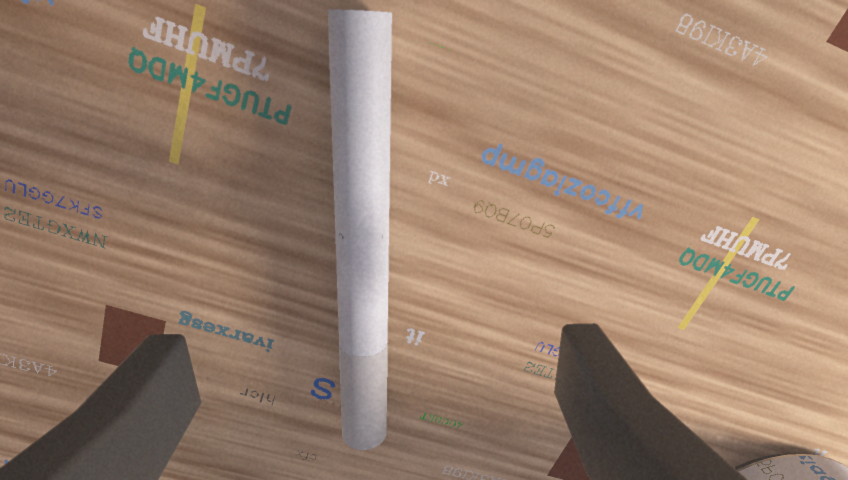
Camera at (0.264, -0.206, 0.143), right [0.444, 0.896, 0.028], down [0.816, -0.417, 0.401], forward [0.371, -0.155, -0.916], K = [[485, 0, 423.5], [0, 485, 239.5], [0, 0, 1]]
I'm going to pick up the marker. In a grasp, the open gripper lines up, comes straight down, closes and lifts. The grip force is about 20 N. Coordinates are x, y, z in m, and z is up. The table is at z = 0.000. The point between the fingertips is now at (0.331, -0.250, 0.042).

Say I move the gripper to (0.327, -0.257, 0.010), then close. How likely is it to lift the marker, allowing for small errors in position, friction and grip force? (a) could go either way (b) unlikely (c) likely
a

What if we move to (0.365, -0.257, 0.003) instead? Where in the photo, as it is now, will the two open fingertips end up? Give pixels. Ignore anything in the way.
(279, 376) and (539, 369)
